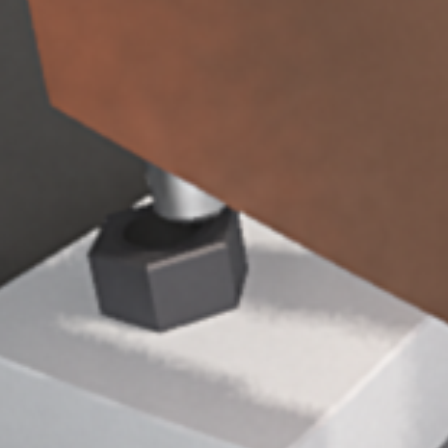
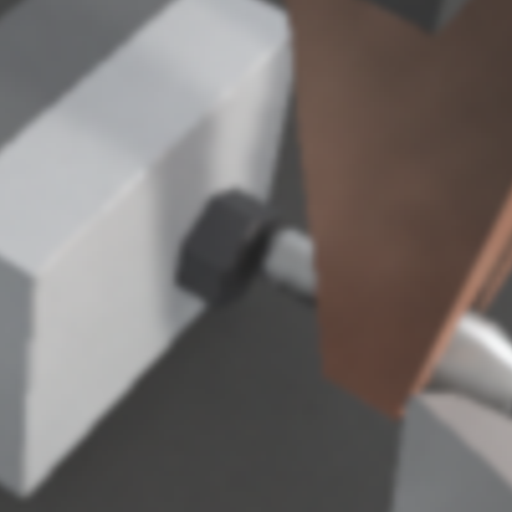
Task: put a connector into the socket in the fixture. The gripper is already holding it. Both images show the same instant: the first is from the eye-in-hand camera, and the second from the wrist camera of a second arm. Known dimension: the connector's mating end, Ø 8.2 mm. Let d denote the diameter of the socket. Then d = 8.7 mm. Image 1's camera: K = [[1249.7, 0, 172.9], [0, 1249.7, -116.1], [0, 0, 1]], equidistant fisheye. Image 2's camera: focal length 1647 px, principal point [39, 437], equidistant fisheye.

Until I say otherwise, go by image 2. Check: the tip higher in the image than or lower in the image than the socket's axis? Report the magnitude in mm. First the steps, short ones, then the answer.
Tip at [271, 251], socket at [250, 261]
Gap along the axis ≈ 2.9 mm
Pushed straight in, it lands at [253, 241]
Its miss has a component of 19.4 px toward the top of the picture
Scale that way ≈ 7.08 px/mm
Offset = 19.4 / 7.08 = 2.7 mm
Final answer: 2.7 mm higher
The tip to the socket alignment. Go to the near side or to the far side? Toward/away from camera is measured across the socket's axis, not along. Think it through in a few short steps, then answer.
Image 2: tip at [271, 251], socket at [250, 261]
Image 1: tip at [194, 209], socket at [163, 227]
Let g be the gap along the axis, d the offset away from image 2's camera, and s the offset downward in image 2
s ≈ -2.7 mm
In image 2 it looks 1.7 mm out along the axis: 0.96 g + 0.28 d = 1.7
In image 1 it looks 3.5 mm across the axis (right is positive): -0.99 d + 0.1 s = 3.5
Solving: g = 2.9 mm, d = -3.8 mm
Final answer: Far side
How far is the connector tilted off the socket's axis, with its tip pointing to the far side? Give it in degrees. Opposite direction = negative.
-1
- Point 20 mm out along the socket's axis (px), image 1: [129, 50]
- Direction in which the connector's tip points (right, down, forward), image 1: [0.18, 0.96, 0.21]
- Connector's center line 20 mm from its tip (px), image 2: [395, 319]
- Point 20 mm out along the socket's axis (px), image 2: [369, 331]
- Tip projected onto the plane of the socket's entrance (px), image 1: [199, 234]
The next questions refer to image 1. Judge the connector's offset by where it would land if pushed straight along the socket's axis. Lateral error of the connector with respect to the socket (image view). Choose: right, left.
Right
